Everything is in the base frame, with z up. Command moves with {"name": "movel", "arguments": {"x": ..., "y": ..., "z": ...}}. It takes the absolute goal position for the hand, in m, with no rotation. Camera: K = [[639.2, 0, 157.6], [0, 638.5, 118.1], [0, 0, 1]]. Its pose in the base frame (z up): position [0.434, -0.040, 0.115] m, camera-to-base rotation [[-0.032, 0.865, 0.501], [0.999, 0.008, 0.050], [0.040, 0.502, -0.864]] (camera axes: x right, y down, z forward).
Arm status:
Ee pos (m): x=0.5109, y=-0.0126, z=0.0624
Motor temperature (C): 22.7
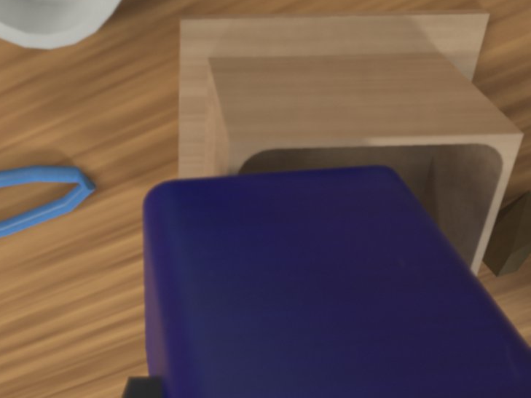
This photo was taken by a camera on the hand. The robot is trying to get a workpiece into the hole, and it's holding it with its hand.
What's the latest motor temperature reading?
22.7 C
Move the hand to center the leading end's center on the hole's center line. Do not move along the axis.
{"name": "movel", "arguments": {"x": 0.5086, "y": 0.0032, "z": 0.0624}}
